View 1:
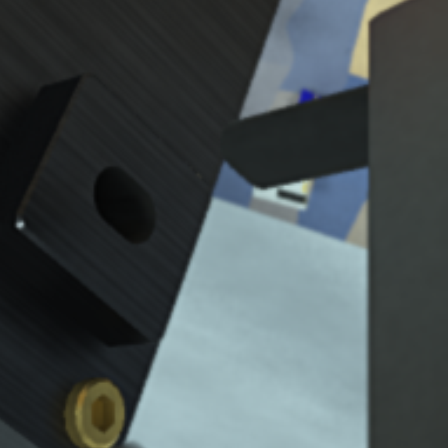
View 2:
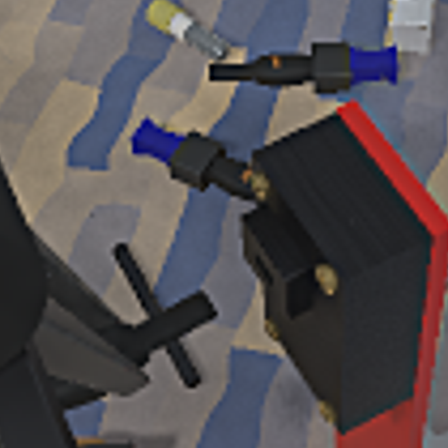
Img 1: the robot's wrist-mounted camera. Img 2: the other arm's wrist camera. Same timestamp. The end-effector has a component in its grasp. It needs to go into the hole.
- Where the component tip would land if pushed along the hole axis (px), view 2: (263, 276)
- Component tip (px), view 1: (246, 155)
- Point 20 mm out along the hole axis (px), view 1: (279, 175)
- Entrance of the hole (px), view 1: (125, 205)
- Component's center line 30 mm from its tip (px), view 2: (95, 365)
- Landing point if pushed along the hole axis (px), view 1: (140, 178)
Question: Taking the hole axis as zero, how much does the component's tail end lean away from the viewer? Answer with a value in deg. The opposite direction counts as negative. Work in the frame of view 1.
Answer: -2
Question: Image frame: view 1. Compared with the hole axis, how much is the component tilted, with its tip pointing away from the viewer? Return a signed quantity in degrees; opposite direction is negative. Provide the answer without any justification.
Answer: +2
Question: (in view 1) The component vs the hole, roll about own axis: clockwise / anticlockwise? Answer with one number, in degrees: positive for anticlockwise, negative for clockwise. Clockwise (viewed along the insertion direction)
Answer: +2
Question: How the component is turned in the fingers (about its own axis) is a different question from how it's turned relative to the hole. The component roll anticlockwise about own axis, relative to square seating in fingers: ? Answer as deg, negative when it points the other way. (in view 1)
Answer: +2
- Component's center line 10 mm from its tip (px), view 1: (328, 135)
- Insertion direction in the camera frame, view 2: [0.86, -0.45, 0.22]
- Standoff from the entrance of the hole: 14.4 mm
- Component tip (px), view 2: (209, 303)
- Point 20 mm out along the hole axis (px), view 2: (187, 307)
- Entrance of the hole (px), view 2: (263, 269)
